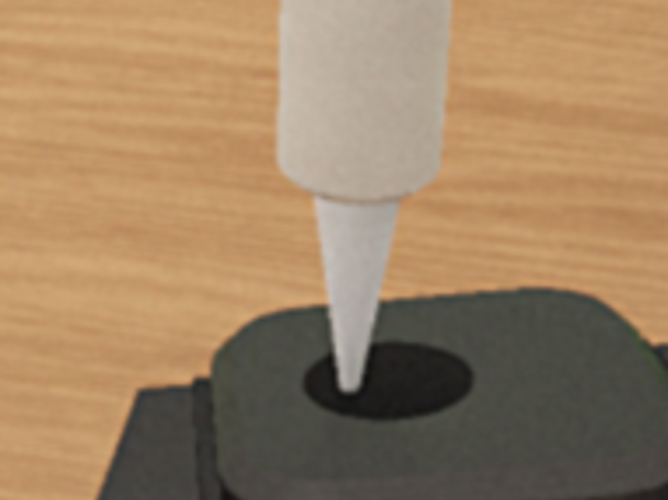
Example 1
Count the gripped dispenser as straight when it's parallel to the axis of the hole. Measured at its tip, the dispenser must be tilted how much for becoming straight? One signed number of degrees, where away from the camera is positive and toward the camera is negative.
-8°
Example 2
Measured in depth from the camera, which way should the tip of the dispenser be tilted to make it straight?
Toward the camera
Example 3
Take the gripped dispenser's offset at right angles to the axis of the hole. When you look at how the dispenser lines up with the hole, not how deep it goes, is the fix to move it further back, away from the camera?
Yes
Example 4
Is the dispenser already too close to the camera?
Yes
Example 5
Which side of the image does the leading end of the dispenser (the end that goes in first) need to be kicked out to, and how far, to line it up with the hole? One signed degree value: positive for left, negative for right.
-5°
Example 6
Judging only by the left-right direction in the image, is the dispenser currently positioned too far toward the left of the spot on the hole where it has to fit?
Yes
